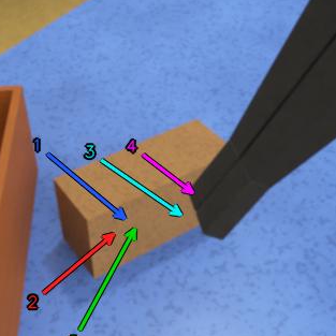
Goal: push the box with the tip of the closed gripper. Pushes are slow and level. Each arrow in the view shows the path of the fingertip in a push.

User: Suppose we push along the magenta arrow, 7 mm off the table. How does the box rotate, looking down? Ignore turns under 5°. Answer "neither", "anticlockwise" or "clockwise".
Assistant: clockwise
